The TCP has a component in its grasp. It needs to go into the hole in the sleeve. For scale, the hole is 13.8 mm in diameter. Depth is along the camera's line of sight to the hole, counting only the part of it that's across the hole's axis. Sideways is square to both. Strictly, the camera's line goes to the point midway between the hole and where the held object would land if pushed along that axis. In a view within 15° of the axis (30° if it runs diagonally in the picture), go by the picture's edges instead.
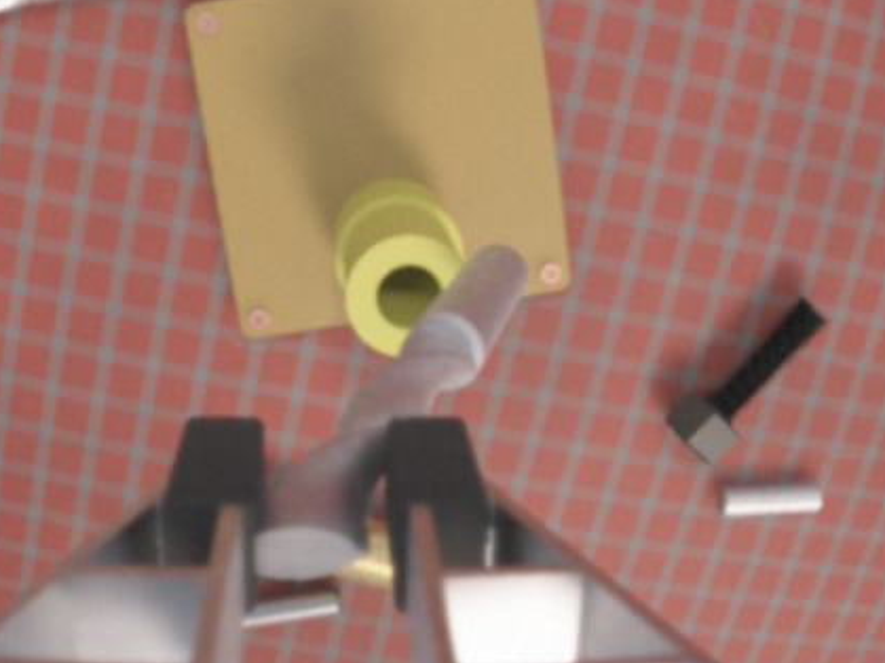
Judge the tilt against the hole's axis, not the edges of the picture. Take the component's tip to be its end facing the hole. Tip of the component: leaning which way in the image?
Right
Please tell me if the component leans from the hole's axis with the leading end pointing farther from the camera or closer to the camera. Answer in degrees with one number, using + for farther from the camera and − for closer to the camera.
+9
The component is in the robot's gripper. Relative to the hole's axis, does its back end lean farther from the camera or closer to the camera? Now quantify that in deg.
closer, 9°
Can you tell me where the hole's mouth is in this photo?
(409, 297)
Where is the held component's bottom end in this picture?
(498, 273)
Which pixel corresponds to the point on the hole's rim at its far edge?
(421, 326)
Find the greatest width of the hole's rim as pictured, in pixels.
67 px
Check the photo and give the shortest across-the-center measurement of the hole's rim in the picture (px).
64 px
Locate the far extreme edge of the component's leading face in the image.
(506, 296)
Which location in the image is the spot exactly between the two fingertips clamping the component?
(325, 467)
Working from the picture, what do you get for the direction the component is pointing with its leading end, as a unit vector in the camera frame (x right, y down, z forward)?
[0.30, -0.17, 0.94]
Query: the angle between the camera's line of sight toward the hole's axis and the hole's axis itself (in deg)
17°
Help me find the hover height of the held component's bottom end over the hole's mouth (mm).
1.7 mm
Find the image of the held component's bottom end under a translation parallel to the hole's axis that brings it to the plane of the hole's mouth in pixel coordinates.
(497, 271)
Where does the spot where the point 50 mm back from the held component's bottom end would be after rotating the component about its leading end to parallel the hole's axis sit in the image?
(543, 352)
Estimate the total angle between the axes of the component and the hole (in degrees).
17°
